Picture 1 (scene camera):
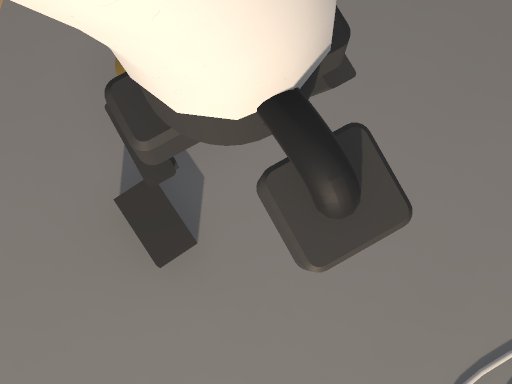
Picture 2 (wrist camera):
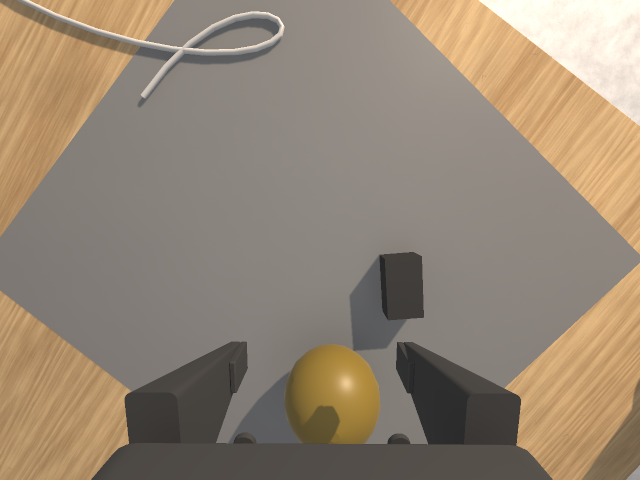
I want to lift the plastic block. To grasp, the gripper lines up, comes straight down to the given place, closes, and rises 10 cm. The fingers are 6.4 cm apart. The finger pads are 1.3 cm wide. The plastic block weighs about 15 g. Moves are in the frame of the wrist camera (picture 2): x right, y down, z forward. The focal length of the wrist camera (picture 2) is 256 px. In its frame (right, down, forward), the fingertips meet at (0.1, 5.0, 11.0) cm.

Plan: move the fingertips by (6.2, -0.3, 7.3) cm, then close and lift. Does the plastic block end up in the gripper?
Yes

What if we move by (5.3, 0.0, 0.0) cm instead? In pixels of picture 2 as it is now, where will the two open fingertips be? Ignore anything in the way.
(370, 354) and (519, 355)

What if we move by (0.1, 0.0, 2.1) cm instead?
(261, 336) and (386, 337)

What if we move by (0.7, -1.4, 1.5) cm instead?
(269, 312) and (400, 313)

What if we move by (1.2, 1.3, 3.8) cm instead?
(287, 347) and (397, 348)

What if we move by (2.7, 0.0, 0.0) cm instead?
(310, 354) and (459, 355)

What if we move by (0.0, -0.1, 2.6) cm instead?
(261, 330) and (381, 330)

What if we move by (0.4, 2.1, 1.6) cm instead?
(263, 382) and (394, 382)

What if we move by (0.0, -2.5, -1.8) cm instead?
(233, 308) and (410, 308)
